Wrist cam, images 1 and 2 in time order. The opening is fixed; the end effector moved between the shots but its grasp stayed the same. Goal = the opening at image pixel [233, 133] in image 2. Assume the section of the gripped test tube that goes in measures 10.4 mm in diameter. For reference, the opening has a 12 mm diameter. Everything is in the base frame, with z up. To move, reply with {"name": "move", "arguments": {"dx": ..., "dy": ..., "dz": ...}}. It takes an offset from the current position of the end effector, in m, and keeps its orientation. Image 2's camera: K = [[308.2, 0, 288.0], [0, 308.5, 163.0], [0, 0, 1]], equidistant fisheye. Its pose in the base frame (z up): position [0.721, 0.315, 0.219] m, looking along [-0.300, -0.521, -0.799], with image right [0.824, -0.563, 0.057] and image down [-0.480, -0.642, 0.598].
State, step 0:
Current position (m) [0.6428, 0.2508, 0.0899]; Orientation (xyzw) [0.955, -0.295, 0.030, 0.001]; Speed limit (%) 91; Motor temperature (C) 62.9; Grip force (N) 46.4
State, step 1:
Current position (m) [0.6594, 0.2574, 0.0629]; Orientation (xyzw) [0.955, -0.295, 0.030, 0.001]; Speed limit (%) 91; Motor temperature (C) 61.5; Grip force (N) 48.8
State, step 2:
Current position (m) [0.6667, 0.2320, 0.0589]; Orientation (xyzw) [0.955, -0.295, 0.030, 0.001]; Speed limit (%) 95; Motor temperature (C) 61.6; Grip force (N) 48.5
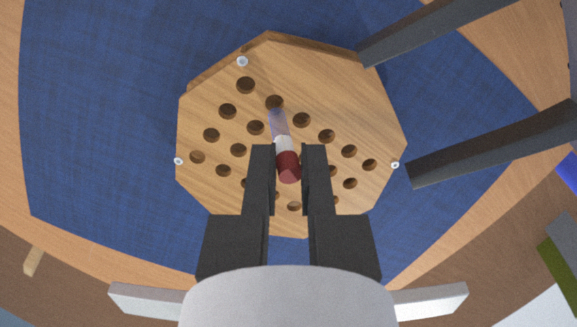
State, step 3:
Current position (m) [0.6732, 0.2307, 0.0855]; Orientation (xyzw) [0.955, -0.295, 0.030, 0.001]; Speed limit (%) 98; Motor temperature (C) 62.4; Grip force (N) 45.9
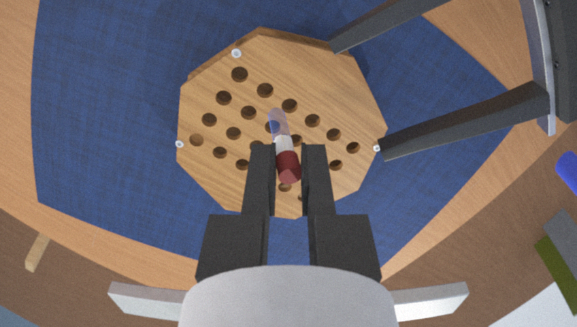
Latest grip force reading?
45.9 N

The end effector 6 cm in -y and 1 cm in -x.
{"name": "move", "arguments": {"dx": -0.0100, "dy": -0.0600, "dz": 0.0000}}

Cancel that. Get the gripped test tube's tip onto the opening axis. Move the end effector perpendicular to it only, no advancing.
{"name": "move", "arguments": {"dx": -0.0439, "dy": -0.0071, "dz": 0.0000}}

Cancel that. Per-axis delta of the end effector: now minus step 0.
[0.0304, -0.0201, -0.0044]
